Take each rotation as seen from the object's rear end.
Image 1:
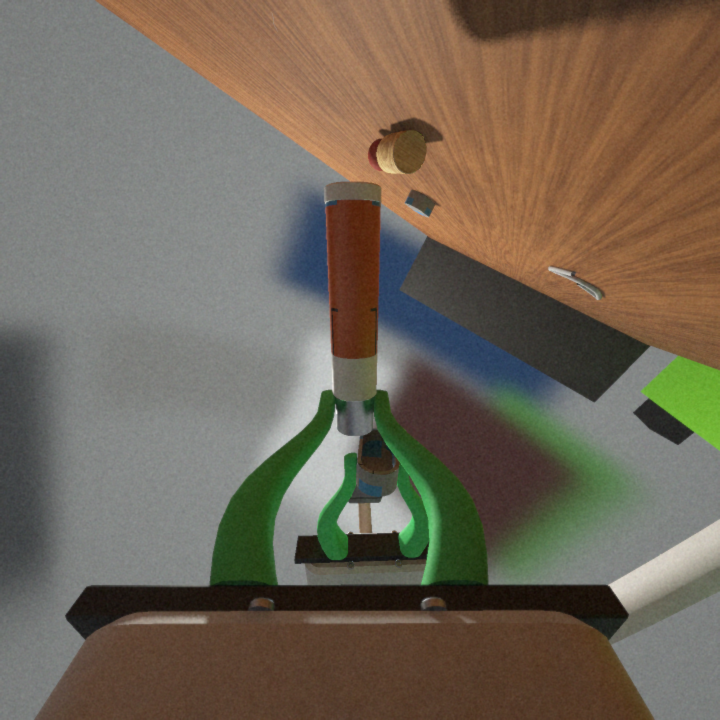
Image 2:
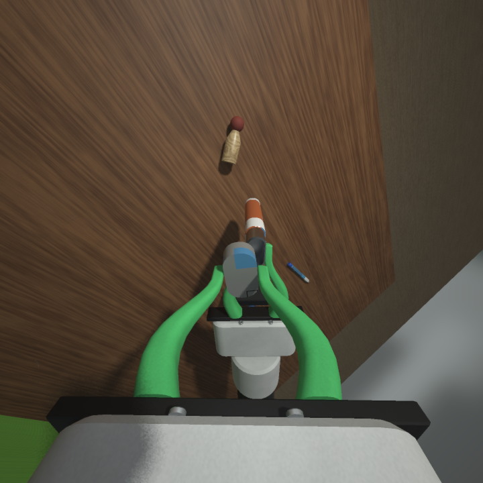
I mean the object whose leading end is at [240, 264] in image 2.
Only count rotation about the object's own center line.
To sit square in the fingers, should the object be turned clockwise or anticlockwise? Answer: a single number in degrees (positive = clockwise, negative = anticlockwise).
+6
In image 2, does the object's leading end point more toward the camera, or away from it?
Away
